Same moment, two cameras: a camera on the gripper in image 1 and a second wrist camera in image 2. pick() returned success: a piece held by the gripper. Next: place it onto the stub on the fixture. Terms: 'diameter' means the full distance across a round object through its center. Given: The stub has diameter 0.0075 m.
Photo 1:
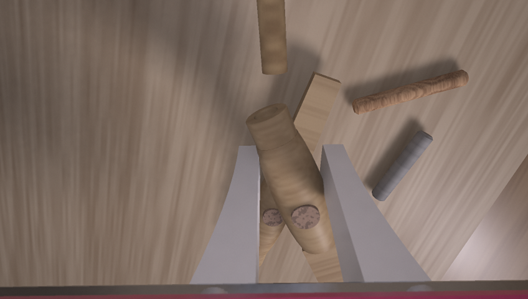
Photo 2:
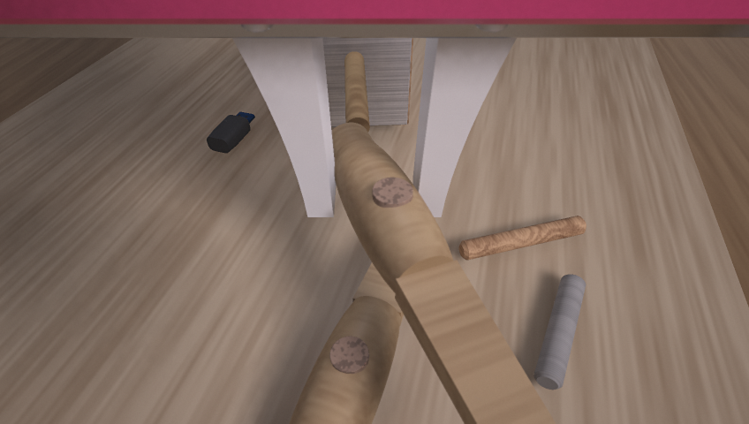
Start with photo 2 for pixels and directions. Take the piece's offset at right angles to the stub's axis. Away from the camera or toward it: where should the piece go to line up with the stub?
Away from it

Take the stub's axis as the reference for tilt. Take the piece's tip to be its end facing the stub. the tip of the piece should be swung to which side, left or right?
right

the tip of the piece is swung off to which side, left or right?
left

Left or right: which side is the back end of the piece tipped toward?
Right

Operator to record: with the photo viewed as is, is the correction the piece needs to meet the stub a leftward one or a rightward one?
Rightward

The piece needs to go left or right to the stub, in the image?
Right

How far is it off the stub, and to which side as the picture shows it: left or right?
4 mm to the left
